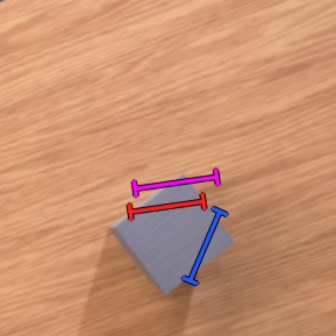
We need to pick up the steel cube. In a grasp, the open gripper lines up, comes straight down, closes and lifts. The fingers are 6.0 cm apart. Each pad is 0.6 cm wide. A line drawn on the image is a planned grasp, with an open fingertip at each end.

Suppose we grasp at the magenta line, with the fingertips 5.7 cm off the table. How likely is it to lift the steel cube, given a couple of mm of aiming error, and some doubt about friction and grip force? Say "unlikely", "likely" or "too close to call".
unlikely
